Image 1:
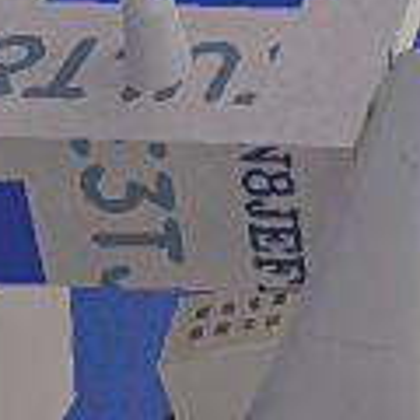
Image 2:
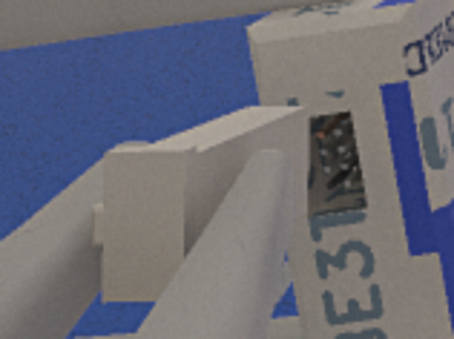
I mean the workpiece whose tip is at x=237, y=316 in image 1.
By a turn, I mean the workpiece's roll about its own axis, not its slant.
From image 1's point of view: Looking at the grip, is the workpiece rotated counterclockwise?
No
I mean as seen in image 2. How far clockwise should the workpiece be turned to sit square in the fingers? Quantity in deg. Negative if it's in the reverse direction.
5
